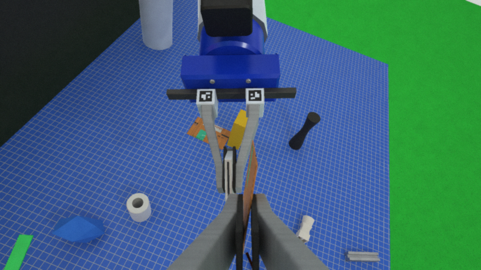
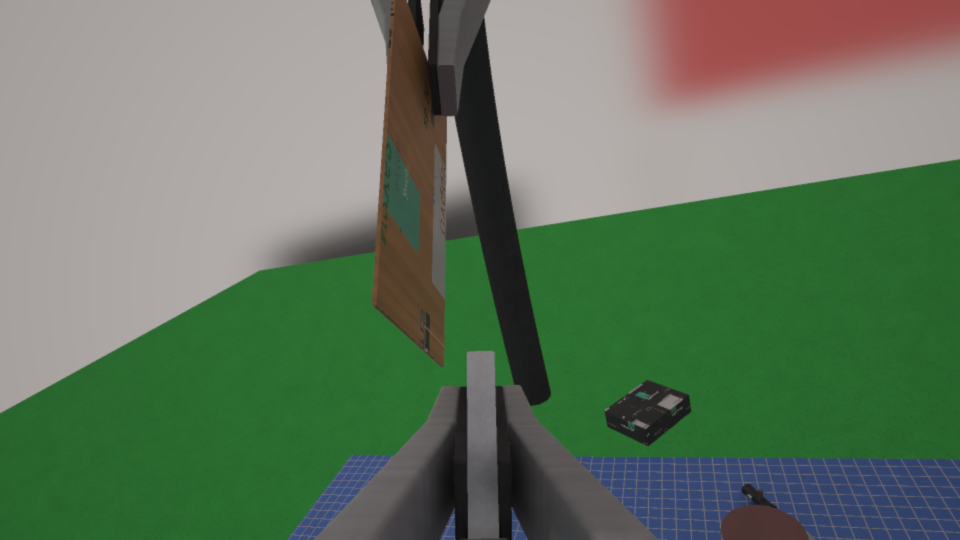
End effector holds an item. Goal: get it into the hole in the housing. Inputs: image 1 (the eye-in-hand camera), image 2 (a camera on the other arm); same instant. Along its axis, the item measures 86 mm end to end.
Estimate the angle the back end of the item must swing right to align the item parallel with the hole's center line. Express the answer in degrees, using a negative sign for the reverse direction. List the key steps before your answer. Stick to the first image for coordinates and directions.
Tip at x=247, y=174
50 mm back along its center line: x=247, y=195
If it were straight, that would be at x=247, y=197
The difference has a component of 0.4 px left
At about 1.7 px/mm, that's 0.4 / 1.7 = 0.2 mm
Its back end leans asin(0.2 / 50) = 0° that way
Answer: 0

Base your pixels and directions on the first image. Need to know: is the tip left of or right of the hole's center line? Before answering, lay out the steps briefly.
Tip at x=247, y=174, hole at x=228, y=194
Gap along the axis ≈ 5.1 mm
Pushed straight in, it lands at x=247, y=172
Its miss has a component of 16.2 px right
Scale that way ≈ 1.25 px/mm
Offset = 16.2 / 1.25 = 13.0 mm
Answer: Right

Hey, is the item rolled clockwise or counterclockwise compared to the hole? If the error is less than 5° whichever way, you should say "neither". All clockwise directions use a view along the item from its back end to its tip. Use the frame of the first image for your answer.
Clockwise

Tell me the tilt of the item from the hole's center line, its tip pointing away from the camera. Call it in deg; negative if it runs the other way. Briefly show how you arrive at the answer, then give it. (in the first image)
Tip at x=247, y=174
50 mm back along its center line: x=247, y=195
If it were straight, that would be at x=247, y=197
The difference has a component of 2.0 px towards the camera
At about 1.62 px/mm, that's 2.0 / 1.62 = 1.2 mm
Its back end leans asin(1.2 / 50) = 1° that way, so its tip points away from the camera
Answer: 1

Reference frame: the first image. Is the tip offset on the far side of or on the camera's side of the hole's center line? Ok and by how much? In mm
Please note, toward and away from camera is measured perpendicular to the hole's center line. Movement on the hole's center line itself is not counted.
Camera's side, 20.1 mm

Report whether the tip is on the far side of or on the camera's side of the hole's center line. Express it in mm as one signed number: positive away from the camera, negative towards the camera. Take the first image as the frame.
-20.1

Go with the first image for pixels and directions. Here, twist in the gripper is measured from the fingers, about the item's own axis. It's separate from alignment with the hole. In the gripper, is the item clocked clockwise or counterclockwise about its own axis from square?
Clockwise
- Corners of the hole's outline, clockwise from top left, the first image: x=226, y=162, x=229, y=162, x=230, y=225, x=228, y=225
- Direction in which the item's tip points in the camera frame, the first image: [0.03, -0.13, 0.99]
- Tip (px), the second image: x=415, y=342
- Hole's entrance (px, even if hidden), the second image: x=481, y=381
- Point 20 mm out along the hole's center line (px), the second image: x=479, y=308
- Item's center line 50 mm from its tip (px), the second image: x=421, y=159
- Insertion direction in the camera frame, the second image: [0.01, 0.92, -0.39]
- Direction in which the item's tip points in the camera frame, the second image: [0.01, 0.93, -0.36]
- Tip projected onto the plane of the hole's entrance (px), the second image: x=414, y=364

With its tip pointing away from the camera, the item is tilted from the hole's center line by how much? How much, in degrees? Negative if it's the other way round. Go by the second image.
1
